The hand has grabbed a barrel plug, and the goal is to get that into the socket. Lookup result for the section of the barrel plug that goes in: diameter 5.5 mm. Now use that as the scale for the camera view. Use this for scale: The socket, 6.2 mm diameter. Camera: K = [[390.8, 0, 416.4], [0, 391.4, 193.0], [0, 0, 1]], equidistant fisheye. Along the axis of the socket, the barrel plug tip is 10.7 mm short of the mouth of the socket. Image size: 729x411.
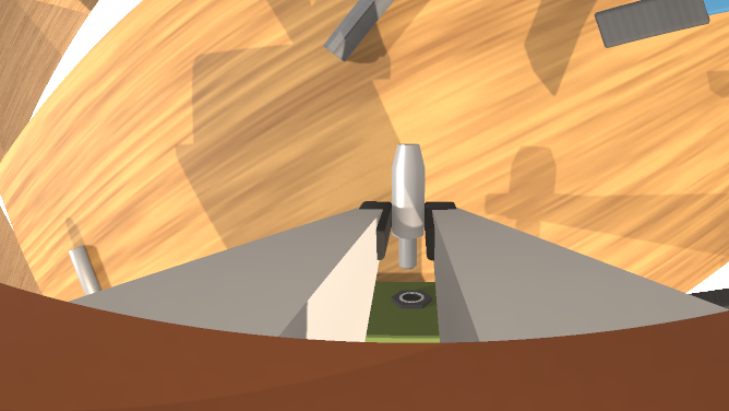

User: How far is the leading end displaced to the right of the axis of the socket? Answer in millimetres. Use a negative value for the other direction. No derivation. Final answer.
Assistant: -1.2
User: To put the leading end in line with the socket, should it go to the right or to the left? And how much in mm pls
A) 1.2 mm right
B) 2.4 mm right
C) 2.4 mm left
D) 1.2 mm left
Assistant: A
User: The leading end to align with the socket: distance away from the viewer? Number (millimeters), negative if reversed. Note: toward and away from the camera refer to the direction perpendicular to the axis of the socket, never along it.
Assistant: 0.5
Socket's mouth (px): (411, 297)
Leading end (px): (407, 267)
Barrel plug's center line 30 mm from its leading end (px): (408, 171)
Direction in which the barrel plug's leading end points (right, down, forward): [-0.01, 0.98, 0.20]
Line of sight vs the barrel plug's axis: 67.6 degrees
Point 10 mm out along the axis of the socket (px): (411, 268)
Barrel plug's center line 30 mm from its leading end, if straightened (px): (407, 171)
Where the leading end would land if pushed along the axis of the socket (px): (408, 297)
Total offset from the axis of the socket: 1.3 mm
